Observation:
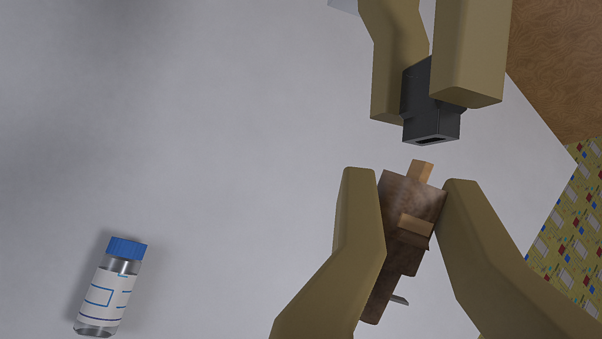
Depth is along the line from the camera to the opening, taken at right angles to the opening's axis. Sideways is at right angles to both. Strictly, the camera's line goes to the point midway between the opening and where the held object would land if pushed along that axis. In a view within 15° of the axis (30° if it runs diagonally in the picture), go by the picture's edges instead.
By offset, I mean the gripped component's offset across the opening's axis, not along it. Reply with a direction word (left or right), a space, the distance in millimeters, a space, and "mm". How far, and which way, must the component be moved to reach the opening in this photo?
right 1.4 mm
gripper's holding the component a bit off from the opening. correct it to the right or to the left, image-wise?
to the right
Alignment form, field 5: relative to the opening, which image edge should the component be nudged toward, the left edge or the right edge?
Right edge
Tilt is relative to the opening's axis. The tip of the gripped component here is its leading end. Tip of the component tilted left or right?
Right
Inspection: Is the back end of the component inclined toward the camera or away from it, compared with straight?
The back end is inclined 5° away from the camera.
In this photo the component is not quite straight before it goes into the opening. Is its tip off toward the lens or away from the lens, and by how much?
Toward the lens, 5°
